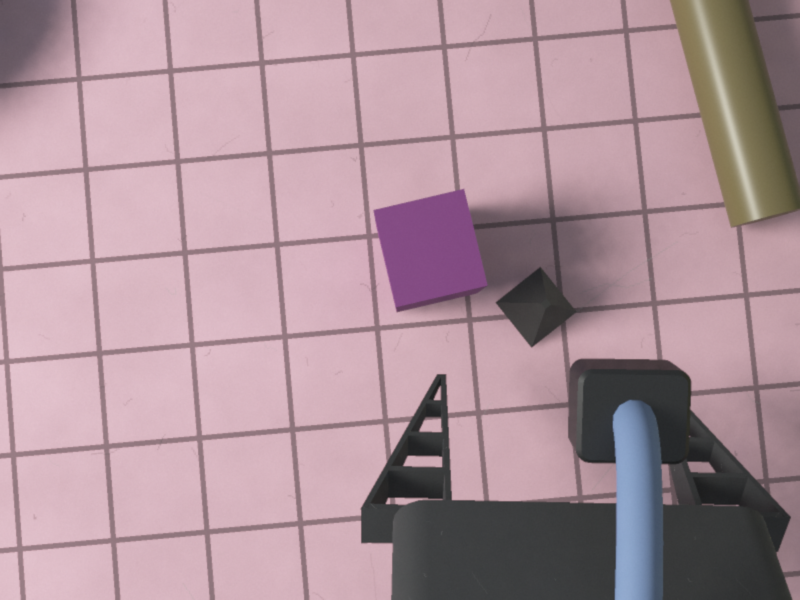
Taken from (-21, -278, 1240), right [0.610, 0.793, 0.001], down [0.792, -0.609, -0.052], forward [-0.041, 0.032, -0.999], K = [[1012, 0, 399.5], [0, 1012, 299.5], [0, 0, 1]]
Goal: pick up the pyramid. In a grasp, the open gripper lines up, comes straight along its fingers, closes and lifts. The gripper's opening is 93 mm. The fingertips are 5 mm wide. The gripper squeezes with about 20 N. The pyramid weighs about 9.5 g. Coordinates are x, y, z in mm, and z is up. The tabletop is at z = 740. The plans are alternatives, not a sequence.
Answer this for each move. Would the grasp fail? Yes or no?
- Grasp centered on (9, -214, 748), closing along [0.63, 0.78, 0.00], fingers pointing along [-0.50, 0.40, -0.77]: Yes
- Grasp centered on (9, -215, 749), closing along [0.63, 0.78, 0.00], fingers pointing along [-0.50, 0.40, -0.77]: Yes
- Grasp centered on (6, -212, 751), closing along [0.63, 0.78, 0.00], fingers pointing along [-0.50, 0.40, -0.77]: Yes
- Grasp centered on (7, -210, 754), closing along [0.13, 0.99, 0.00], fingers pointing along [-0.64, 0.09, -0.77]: No
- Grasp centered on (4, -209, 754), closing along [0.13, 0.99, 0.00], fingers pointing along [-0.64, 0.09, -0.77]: No
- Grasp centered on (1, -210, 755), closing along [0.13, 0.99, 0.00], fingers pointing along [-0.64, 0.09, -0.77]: No
